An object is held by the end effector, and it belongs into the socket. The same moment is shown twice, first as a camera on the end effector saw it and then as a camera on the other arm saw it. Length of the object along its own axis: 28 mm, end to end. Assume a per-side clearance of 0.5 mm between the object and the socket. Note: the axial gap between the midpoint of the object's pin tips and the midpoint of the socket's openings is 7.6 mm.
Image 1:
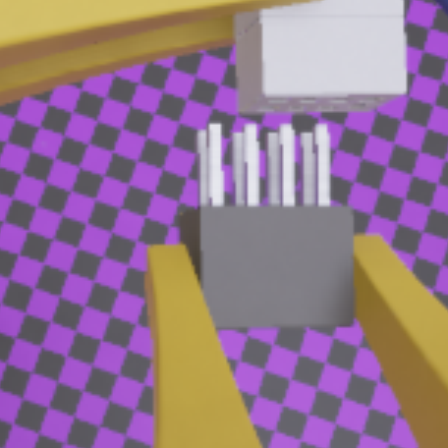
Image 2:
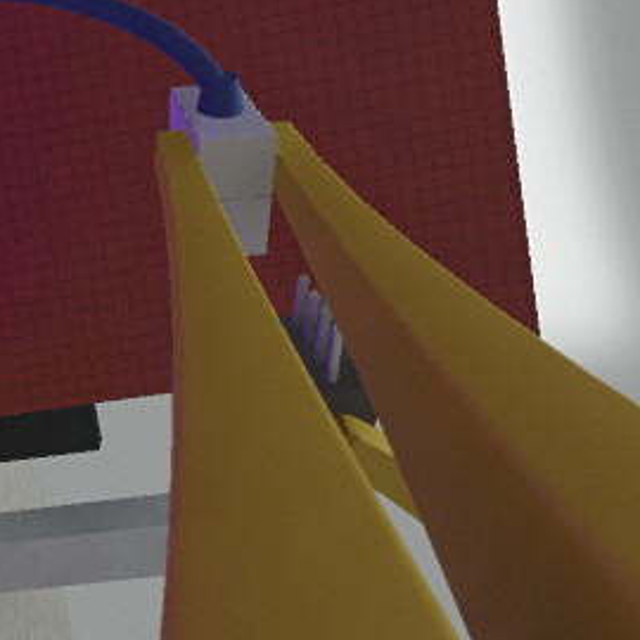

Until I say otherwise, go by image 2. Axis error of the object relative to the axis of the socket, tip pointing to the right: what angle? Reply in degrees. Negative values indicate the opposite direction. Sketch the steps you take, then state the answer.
Tip at [334, 300]
20 mm back along its center line: [321, 385]
If it were straight, that would be at [321, 384]
The difference has a component of 0.0 px to the right
At about 5.59 px/mm, that's 0.0 / 5.59 = 0.0 mm
Its back end leans asin(0.0 / 20) = 0° that way
Answer: 0
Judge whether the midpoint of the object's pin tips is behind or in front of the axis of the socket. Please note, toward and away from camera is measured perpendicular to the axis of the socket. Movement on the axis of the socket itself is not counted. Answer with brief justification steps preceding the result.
Image 2: tip at [334, 300], socket at [213, 223]
Image 1: tip at [260, 129], socket at [319, 104]
Let g be the gap along the axis, d the offset away from image 2's camera, and s the offset to the right in image 2
s ≈ 22.6 mm
In image 2 it looks 12.2 mm out along the axis: 0.84 g - 0.53 d + 0.05 s = 12.2
In image 1 it looks -8.0 mm across the axis (right is positive): 1.0 d + 0.03 s = -8.0
Solving: g = 7.7 mm, d = -8.7 mm
Answer: in front
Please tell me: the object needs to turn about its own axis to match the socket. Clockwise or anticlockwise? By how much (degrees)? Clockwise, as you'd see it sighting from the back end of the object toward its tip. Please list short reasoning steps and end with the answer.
Across its tip, its midline runs from [316, 302] to [352, 298]
Matched to the socket, that would run from [315, 302] to [352, 298]
So it's rolled about 1° clockwise
Answer: anticlockwise, 1°
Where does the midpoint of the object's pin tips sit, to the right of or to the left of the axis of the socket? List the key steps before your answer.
Tip at [334, 300], socket at [213, 223]
Gap along the axis ≈ 7.6 mm
Pushed straight in, it lands at [339, 265]
Its miss has a component of 128.9 px to the right
Scale that way ≈ 5.7 px/mm
Offset = 128.9 / 5.7 = 22.6 mm
Answer: right
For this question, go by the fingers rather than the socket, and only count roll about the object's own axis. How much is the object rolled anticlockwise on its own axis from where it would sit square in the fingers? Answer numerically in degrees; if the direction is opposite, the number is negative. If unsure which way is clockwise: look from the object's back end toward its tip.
-5
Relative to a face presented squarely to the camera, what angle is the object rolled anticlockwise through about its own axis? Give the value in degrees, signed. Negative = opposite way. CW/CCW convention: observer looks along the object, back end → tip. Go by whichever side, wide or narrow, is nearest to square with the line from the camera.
-28
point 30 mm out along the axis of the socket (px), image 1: [327, 289]
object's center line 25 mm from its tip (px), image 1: [264, 307]
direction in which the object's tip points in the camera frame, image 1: [-0.02, -1.00, 0.01]
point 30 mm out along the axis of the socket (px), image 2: [207, 344]
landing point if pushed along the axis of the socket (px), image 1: [258, 75]
